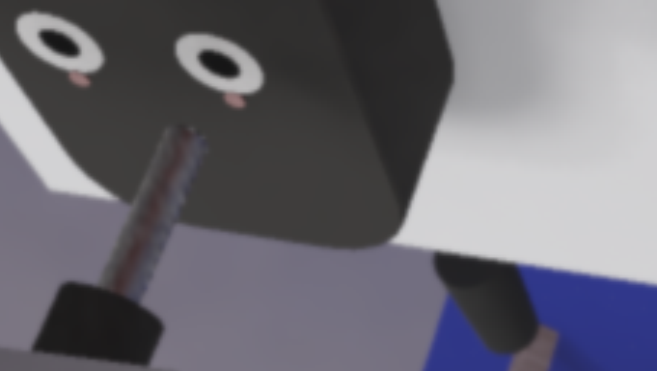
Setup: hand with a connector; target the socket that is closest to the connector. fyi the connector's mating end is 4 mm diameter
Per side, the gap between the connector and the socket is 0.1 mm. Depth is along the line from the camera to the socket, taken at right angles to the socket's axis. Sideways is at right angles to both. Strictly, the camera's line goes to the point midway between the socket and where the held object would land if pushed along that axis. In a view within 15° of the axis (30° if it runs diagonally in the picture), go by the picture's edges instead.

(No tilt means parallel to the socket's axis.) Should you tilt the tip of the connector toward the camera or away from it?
away
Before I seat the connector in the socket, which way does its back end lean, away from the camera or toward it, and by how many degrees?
Away from the camera, by 5.8 degrees.
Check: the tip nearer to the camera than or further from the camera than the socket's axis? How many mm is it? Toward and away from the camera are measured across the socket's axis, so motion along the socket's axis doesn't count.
1 mm nearer
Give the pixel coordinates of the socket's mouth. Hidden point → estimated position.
(219, 64)
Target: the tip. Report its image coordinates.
(189, 133)
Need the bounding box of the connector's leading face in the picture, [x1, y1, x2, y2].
[175, 124, 204, 141]
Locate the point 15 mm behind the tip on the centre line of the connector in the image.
(125, 278)
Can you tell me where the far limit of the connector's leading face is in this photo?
(187, 138)
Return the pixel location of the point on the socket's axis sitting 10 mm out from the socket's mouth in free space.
(182, 151)
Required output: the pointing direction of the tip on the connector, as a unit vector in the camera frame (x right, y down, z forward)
[0.29, -0.90, 0.31]
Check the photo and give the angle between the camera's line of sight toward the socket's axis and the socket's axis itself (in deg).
58.5
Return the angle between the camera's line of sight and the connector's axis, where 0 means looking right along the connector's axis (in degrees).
67.0
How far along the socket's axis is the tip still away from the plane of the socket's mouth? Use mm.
8 mm
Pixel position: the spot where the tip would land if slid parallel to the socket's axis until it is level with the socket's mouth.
(221, 60)
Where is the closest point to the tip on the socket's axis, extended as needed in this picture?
(188, 136)
